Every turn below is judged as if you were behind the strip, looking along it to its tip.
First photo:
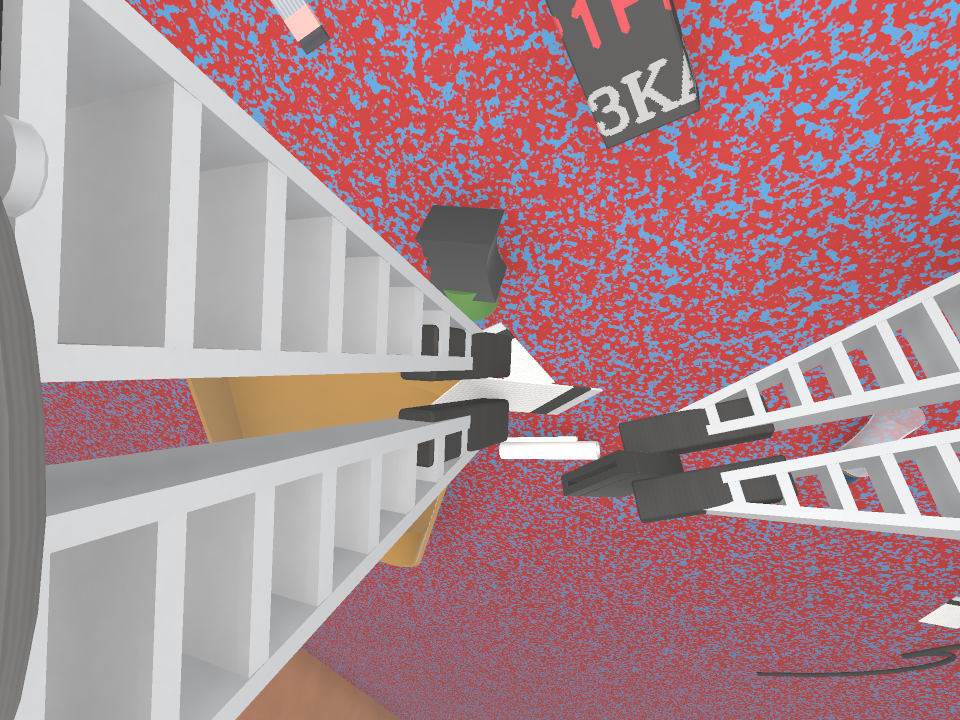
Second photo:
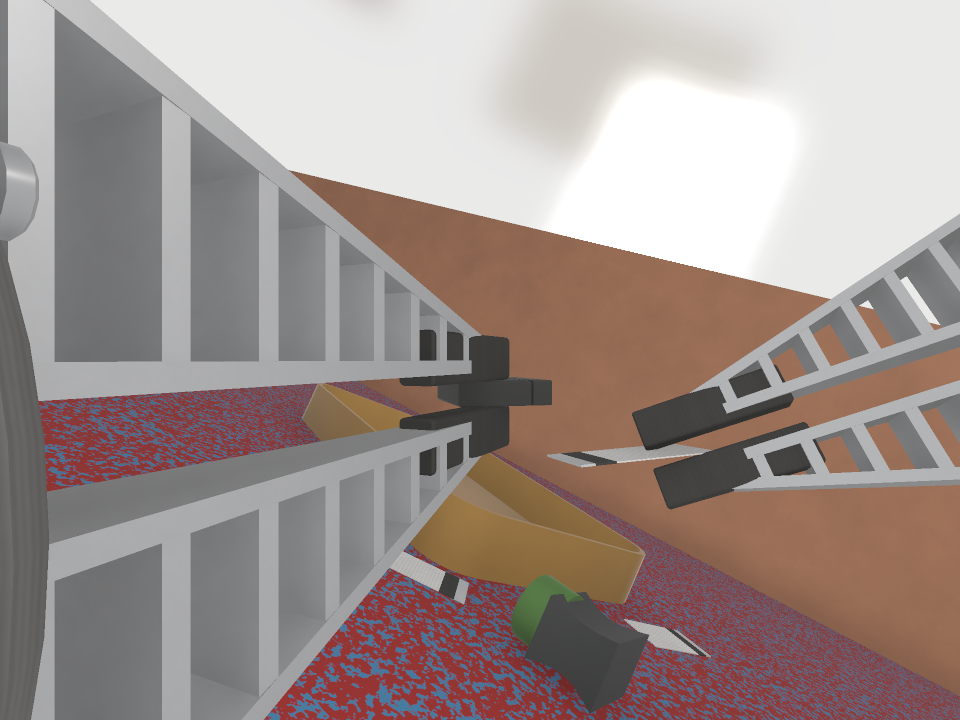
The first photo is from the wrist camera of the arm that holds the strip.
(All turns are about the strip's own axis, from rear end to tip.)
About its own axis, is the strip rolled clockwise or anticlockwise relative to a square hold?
anticlockwise
